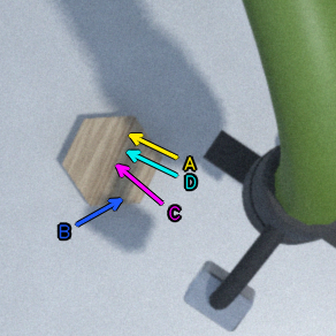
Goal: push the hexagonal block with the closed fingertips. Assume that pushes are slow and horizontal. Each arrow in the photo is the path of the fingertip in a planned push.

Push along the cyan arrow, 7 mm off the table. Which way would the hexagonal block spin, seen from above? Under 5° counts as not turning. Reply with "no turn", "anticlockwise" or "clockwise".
anticlockwise
